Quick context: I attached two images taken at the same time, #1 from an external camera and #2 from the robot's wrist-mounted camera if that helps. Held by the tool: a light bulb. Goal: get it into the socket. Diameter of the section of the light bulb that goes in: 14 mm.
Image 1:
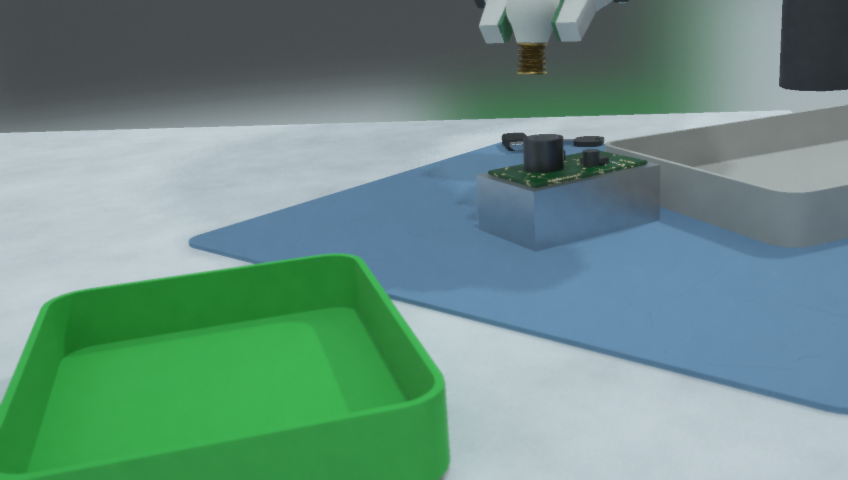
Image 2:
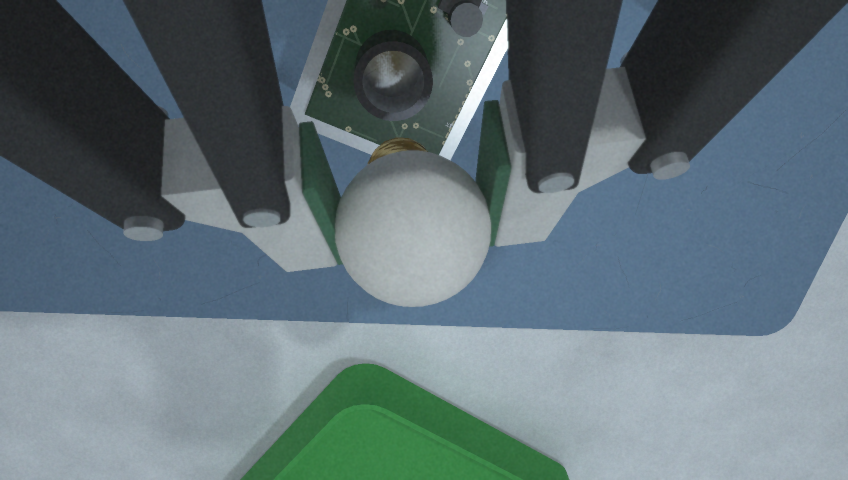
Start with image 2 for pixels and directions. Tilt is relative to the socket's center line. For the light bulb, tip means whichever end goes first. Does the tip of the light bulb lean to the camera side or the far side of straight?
It leans to the far side, by 4°.
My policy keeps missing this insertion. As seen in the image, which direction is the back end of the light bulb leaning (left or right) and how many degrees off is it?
Right, 2 degrees
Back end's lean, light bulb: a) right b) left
a
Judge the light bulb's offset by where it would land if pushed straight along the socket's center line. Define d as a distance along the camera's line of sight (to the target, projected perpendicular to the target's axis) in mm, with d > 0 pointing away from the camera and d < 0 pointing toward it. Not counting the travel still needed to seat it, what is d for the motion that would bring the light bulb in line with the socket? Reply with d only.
-10
